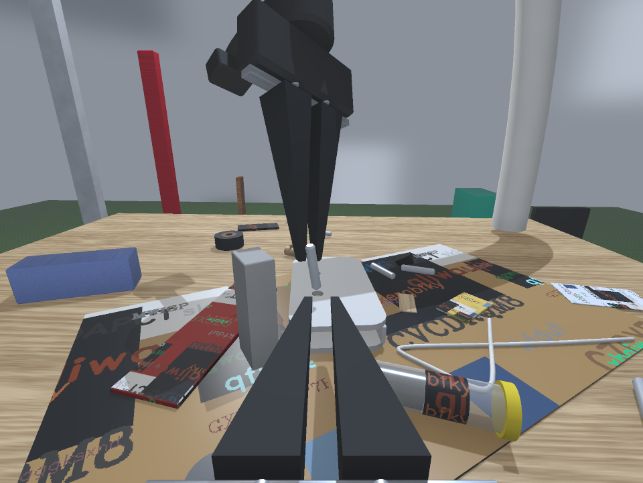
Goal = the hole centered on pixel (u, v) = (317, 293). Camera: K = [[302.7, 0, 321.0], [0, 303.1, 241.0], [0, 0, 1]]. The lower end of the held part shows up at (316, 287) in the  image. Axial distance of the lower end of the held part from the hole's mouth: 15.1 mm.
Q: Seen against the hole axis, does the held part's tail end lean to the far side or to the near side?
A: Near side
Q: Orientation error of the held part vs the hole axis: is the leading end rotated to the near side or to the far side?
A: Far side
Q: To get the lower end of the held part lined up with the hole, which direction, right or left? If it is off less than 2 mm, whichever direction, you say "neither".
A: neither
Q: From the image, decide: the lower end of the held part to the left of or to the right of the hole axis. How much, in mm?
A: 0.8 mm left
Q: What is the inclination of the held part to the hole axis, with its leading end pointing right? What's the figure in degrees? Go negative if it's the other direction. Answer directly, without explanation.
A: 8
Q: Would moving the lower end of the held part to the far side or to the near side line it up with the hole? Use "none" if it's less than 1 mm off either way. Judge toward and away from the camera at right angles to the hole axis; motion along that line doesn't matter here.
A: Far side
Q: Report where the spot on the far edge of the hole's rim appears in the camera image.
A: (317, 290)
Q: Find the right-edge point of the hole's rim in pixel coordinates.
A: (323, 293)
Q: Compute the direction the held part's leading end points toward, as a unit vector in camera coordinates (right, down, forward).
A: [0.13, 0.88, 0.46]
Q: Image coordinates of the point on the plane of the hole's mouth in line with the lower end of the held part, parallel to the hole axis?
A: (316, 304)
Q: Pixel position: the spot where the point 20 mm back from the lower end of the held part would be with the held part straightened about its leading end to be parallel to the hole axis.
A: (316, 264)
